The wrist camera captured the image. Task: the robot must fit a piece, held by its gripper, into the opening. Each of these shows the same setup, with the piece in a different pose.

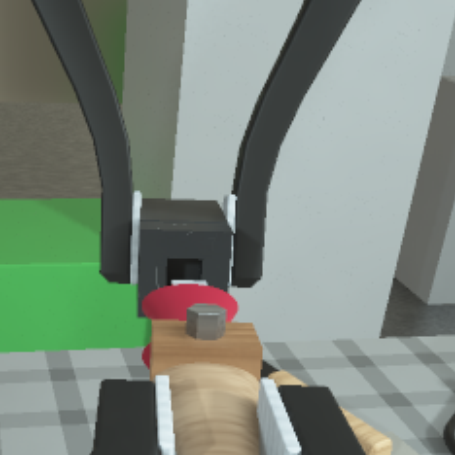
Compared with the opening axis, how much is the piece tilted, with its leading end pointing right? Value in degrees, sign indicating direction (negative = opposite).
0
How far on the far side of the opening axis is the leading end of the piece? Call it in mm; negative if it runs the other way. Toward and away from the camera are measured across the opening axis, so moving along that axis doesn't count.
0.0
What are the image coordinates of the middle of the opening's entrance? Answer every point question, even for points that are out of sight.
[183, 276]
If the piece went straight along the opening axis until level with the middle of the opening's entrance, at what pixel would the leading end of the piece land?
[183, 276]
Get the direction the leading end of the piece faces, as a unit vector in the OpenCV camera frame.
[0.02, -0.39, 0.92]
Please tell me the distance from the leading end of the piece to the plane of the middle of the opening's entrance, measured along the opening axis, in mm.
13.1

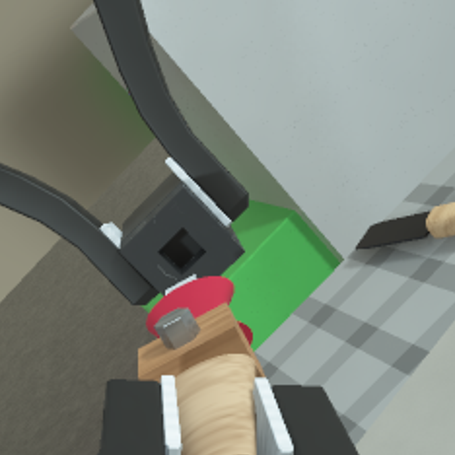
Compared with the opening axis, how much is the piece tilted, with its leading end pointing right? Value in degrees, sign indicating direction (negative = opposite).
0
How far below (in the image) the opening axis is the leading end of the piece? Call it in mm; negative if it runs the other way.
3.9
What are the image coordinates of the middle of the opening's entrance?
[182, 251]
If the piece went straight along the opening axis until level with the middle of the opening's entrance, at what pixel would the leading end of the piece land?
[183, 272]
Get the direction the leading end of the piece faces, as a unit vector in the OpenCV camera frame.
[0.02, -0.39, 0.92]
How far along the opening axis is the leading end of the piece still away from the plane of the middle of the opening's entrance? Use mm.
Unclear when looking along the axis: about 12 to 28 mm. A side view would help.

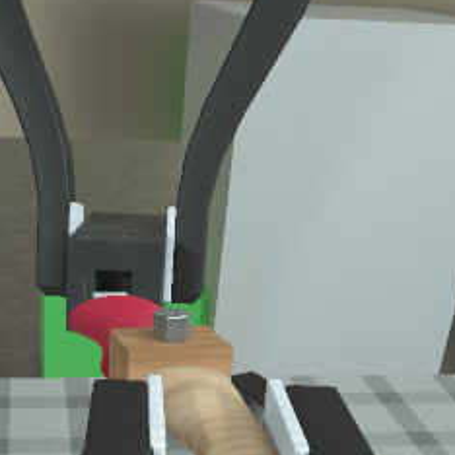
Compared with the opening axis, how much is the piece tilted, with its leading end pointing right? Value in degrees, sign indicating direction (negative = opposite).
-20
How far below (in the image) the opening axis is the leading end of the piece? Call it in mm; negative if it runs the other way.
1.6
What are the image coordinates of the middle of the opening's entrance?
[113, 288]
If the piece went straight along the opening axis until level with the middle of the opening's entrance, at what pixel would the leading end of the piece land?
[113, 297]
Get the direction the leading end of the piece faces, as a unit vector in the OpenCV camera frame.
[-0.24, -0.34, 0.91]
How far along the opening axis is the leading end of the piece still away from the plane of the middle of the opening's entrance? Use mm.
Unclear when looking along the axis: about 3 to 18 mm. A side view would help.

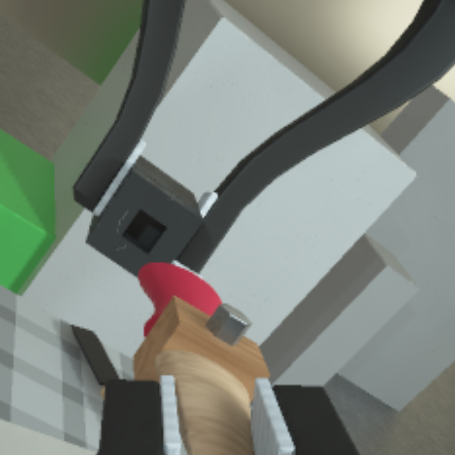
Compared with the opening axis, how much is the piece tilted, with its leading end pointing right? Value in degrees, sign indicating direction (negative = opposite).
-2
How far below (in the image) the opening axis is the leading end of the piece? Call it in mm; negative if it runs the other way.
2.8
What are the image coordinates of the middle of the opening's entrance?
[144, 231]
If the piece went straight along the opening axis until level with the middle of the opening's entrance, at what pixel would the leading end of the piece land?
[172, 246]
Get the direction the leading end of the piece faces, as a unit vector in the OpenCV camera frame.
[-0.01, -0.44, 0.90]
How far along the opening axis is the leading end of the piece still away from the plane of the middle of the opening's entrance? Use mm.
Unclear when looking along the axis: about 20 to 38 mm. A side view would help.
